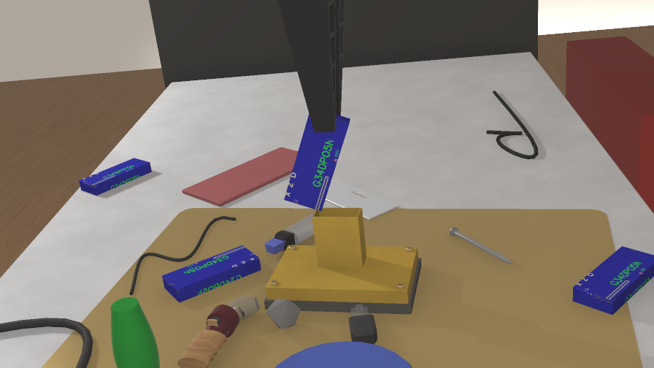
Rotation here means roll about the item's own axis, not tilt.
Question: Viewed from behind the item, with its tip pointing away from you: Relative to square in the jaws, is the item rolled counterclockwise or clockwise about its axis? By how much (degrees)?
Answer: counterclockwise, 6°
